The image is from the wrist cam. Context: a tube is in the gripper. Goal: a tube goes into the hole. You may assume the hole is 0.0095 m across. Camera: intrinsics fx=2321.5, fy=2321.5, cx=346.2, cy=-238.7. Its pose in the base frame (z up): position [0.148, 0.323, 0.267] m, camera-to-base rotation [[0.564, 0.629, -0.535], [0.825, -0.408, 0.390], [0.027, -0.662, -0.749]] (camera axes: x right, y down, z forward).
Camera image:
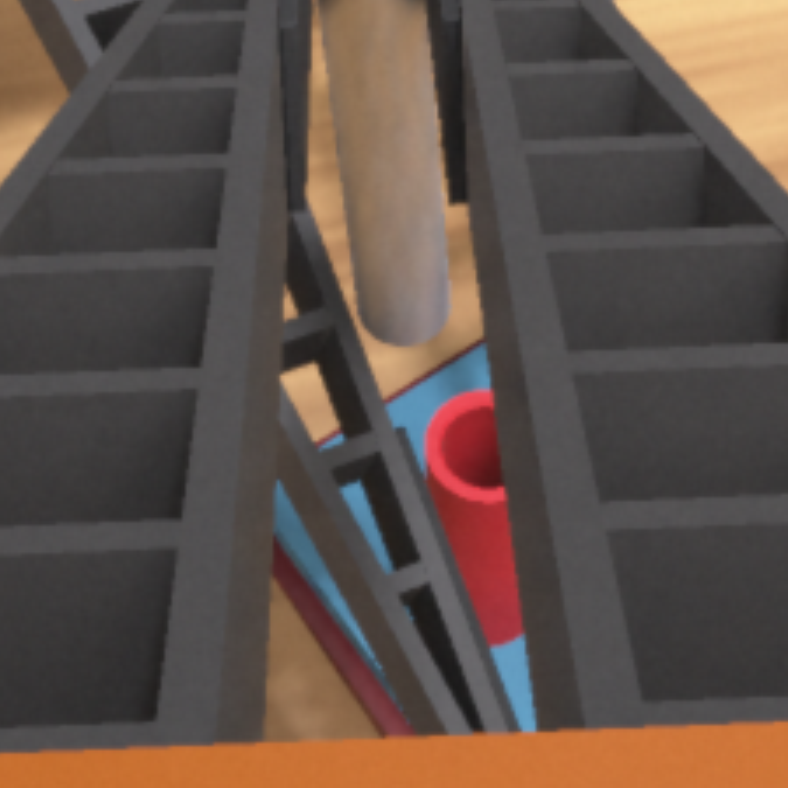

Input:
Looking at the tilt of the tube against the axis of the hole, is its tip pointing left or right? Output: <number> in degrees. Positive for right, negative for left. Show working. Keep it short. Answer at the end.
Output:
Tip at (403, 305)
30 mm back along its center line: (384, 117)
If it were straight, that would be at (398, 116)
The difference has a component of 13.8 px left
At about 11.16 px/mm, that's 13.8 / 11.16 = 1.2 mm
Its rear end leans asin(1.2 / 30) = 2° that way, so its tip points right
=> 2

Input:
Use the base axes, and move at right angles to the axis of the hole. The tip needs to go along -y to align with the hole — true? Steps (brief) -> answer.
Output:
Move right ≈ 8.3 mm, along [0.58, 0.81, 0.06]
Move farther from the camera ≈ -2.2 mm, along [-0.81, 0.58, -0.09]
y: 8.3 × 0.81 + -2.2 × 0.58 = 5.4 mm
=> No

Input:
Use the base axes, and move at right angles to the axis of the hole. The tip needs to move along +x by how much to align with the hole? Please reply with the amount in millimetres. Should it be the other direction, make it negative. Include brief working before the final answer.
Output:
Move right ≈ 8.3 mm, along [0.58, 0.81, 0.06]
Move farther from the camera ≈ -2.2 mm, along [-0.81, 0.58, -0.09]
x: 8.3 × 0.58 + -2.2 × -0.81 = 6.6 mm
=> 6.6

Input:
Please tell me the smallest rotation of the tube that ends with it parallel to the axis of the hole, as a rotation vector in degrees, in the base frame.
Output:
[-2, 1, 0]

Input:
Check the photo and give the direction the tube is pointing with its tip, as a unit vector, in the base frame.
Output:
[0.13, 0.03, -0.99]

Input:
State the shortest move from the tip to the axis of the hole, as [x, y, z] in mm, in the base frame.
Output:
[6.5, 5.4, 0.7]

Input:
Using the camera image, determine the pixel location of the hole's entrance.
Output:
(486, 445)

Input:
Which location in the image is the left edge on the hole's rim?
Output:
(441, 444)

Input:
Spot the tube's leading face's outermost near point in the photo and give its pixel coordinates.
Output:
(403, 346)

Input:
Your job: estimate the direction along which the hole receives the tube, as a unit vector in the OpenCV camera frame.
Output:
[0.03, 0.73, 0.69]

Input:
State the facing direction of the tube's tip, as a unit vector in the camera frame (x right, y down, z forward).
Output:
[0.08, 0.72, 0.69]

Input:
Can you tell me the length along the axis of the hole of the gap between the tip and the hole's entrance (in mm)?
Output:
22.4 mm

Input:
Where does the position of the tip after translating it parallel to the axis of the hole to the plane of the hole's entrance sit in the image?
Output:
(407, 426)
